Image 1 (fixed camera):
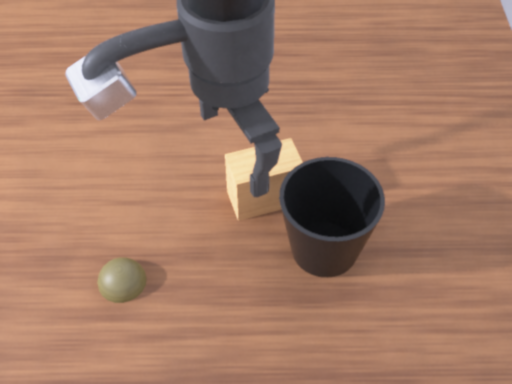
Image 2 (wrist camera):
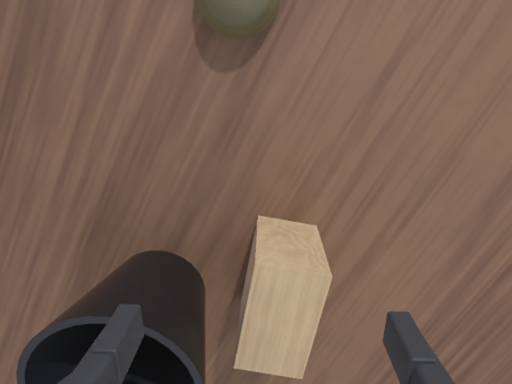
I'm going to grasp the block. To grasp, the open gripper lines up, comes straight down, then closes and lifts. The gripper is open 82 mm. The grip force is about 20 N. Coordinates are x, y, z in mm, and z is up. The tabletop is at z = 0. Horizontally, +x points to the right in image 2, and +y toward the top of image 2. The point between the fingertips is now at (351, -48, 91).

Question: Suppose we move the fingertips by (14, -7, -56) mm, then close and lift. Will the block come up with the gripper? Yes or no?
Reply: Yes

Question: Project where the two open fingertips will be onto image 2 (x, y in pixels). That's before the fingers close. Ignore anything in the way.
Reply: (210, 256) and (376, 260)

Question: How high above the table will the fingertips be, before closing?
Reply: 35 mm

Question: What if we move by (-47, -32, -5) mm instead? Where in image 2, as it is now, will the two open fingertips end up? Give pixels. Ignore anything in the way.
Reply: (36, 376) and (246, 382)

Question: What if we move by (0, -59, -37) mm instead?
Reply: (180, 367) and (346, 372)

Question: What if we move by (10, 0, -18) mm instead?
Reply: (184, 288) and (396, 294)

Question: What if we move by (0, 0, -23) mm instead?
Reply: (161, 281) and (366, 286)

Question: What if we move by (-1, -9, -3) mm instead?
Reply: (146, 333) and (375, 340)

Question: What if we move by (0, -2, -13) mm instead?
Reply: (154, 302) and (372, 307)
